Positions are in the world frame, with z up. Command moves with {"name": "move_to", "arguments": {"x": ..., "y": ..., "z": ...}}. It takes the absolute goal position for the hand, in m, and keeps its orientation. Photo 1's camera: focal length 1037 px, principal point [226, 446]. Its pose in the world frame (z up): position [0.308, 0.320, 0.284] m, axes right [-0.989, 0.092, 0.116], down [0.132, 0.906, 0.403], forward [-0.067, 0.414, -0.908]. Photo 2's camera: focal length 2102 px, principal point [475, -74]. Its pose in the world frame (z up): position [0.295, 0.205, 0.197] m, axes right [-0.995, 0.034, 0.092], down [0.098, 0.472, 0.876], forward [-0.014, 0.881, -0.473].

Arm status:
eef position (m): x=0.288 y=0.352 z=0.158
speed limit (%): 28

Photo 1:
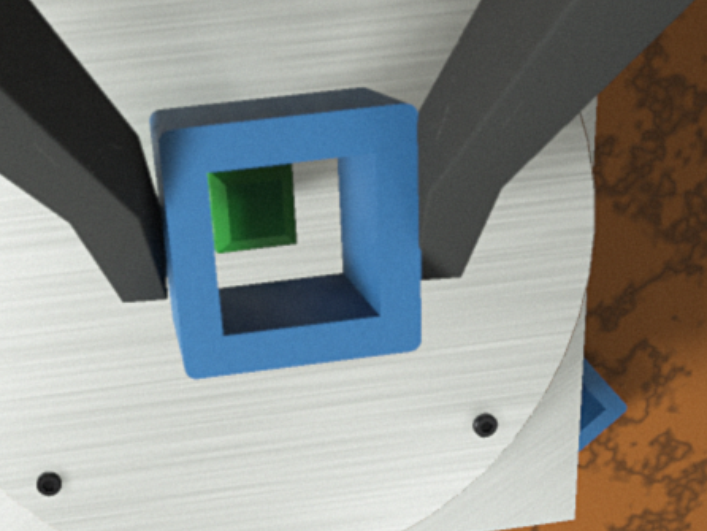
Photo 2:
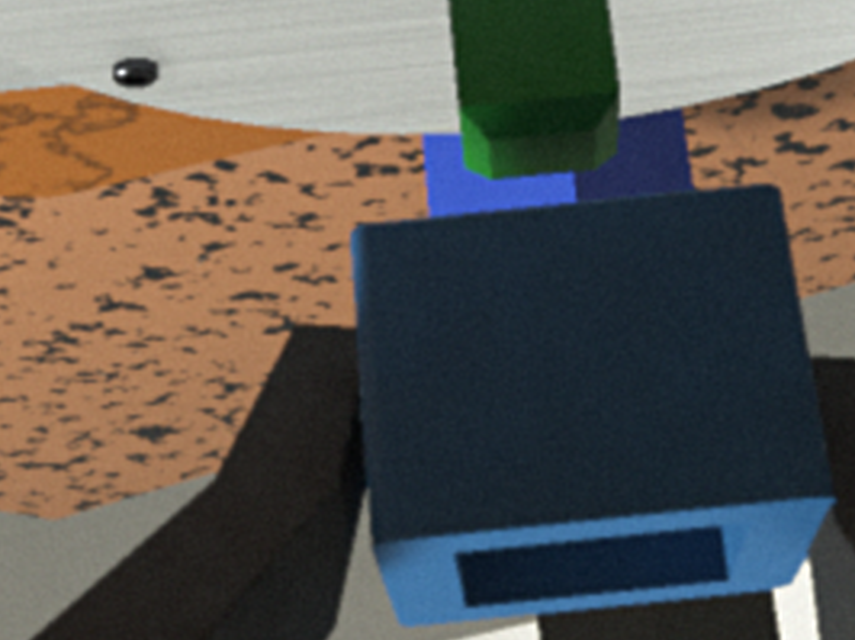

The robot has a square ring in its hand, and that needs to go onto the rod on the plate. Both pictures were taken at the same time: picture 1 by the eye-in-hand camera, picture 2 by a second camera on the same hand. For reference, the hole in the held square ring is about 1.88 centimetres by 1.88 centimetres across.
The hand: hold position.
{"name": "move_to", "arguments": {"x": 0.288, "y": 0.352, "z": 0.158}}
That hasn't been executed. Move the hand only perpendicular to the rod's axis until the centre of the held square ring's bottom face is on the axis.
{"name": "move_to", "arguments": {"x": 0.289, "y": 0.354, "z": 0.158}}
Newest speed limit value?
28%
